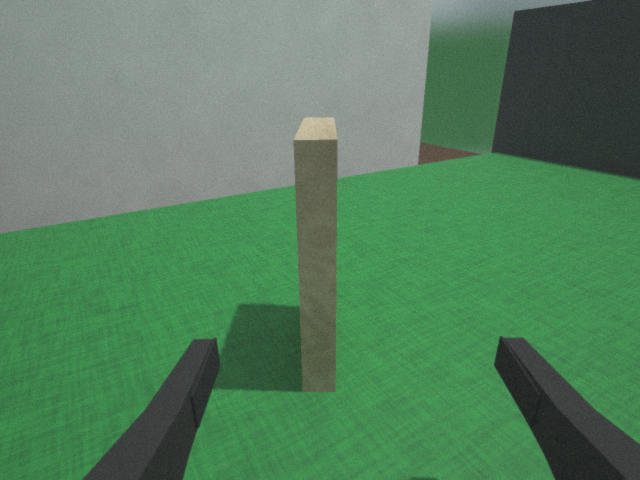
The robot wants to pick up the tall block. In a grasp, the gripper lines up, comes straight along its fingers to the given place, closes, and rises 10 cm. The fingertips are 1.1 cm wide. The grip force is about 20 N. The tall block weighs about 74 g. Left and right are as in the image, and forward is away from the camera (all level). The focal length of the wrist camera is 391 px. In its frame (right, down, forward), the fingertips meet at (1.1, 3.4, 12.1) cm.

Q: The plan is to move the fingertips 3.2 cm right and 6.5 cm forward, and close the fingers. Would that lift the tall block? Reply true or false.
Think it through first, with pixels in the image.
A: Open fingertips: (321, 257) and (508, 256)
Their height above the table: 5.8 cm
Way in: a finger hits the tall block at (321, 271).
Answer: false
